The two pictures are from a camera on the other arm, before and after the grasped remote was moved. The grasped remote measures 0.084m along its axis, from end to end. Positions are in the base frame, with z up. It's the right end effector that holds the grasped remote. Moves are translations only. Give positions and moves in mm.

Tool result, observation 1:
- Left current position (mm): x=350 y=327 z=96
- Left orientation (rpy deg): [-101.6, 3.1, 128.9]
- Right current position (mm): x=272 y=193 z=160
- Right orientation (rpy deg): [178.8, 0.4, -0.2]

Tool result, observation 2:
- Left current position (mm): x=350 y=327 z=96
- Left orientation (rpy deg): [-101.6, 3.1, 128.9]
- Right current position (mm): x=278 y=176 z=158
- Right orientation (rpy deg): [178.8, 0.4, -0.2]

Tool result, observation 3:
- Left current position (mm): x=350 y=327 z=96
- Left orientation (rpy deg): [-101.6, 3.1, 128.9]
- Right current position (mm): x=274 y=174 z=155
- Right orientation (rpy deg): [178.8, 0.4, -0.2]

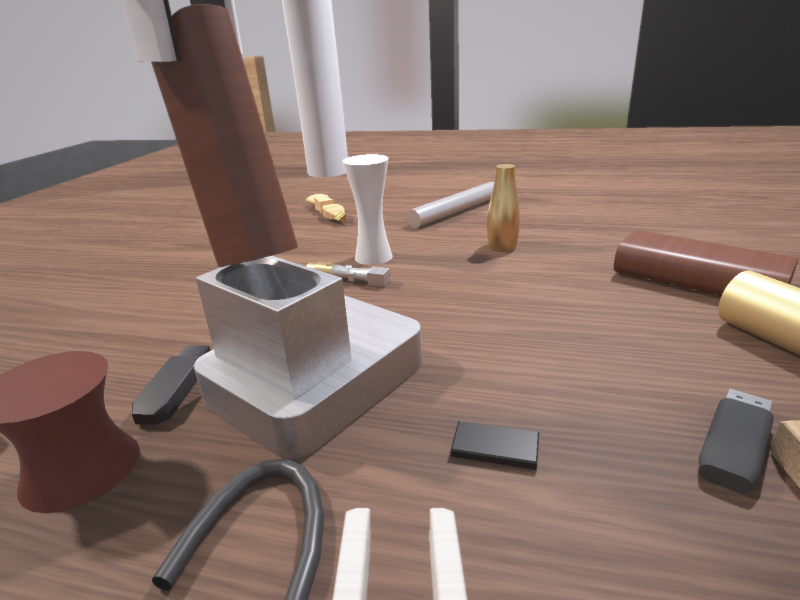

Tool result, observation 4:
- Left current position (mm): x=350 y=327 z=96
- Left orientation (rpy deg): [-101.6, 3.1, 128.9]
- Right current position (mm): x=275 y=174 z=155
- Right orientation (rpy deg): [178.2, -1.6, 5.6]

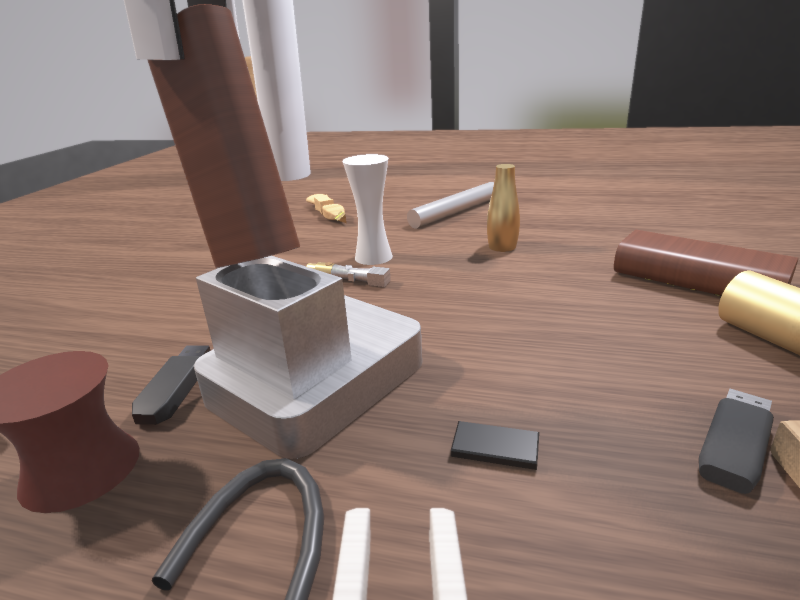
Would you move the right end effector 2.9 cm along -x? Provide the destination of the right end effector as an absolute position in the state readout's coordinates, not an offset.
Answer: x=246 y=174 z=155
